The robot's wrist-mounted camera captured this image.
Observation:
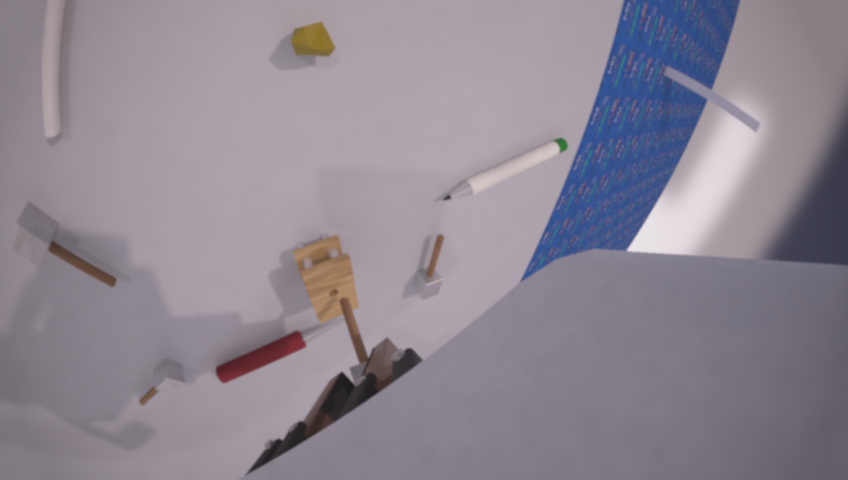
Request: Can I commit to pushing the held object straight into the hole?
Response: Not yet. Tilt the held object's back end 8.9 degrees to the right and 3.5 degrees toward the viewer, pivoting on its tip. Shift the held object 3 mm to the left and 2 mm toward the viewer. Then slide it straight in.
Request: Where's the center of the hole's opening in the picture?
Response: (333, 292)
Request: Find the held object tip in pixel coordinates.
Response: (343, 299)
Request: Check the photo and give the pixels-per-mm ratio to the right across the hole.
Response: 1.9
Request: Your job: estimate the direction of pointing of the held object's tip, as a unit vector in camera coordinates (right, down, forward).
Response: [-0.39, -0.72, 0.57]
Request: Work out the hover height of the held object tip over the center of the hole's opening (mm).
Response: 6 mm
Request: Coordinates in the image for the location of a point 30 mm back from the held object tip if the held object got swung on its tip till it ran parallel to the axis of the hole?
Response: (368, 345)
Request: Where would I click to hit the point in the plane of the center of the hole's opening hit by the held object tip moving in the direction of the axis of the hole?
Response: (339, 291)
